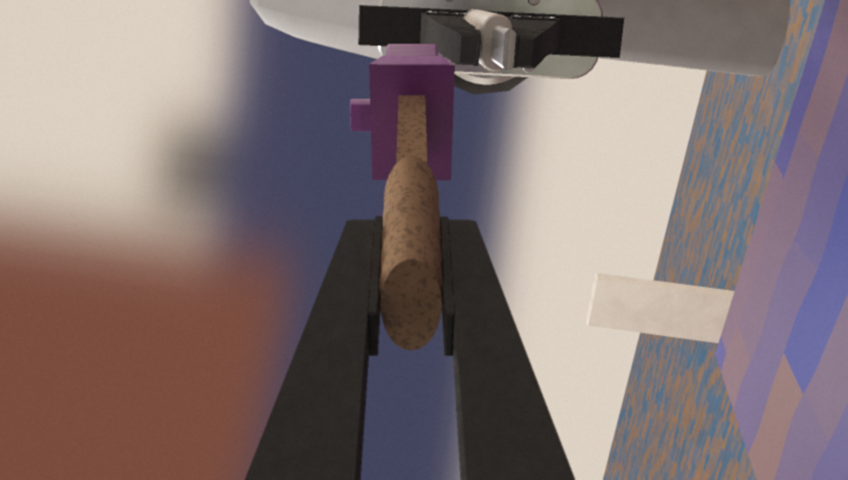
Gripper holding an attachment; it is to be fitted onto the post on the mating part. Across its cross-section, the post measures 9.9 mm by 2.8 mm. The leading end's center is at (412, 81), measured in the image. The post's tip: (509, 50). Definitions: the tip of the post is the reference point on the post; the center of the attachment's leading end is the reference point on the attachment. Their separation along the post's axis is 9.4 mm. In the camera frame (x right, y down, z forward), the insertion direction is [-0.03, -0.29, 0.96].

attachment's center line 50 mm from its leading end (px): (411, 183)
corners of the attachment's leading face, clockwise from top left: (386, 43), (437, 43), (435, 118), (387, 118)
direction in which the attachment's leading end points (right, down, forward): [-0.01, -0.55, 0.84]
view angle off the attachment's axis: 22°
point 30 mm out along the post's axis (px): (526, 59)
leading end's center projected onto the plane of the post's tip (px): (411, 77)
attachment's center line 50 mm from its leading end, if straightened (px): (415, 110)

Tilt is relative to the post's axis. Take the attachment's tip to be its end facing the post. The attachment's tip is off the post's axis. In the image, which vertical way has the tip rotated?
Up

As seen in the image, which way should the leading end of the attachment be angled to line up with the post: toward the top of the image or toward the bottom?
bottom

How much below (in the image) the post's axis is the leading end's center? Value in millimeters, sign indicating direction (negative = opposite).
6.8

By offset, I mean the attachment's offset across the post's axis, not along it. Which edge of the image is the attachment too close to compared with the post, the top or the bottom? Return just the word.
bottom

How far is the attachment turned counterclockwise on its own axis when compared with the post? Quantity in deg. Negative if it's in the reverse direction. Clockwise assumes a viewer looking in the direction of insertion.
2

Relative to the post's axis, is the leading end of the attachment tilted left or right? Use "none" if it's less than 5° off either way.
none
